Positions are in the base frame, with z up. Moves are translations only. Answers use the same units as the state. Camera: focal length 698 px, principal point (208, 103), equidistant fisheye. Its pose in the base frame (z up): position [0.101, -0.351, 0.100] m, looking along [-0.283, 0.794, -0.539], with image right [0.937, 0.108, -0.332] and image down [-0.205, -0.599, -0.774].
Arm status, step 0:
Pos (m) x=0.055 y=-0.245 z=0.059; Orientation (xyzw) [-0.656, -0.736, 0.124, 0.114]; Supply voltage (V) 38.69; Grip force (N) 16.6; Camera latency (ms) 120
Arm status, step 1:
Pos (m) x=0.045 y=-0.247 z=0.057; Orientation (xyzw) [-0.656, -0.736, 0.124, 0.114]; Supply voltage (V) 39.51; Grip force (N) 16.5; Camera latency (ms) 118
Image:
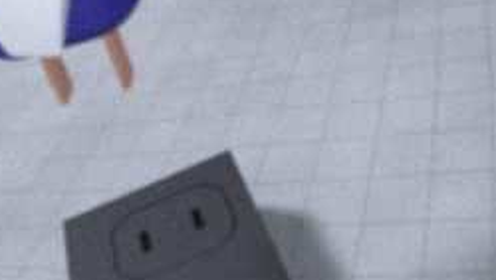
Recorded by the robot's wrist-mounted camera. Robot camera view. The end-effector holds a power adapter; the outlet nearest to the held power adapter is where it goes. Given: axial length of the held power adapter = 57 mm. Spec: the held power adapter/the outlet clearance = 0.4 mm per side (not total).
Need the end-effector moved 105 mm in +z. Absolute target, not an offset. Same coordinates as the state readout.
x=0.045 y=-0.247 z=0.162
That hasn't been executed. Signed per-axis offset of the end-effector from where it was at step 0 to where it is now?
x=-0.010 y=-0.002 z=-0.002
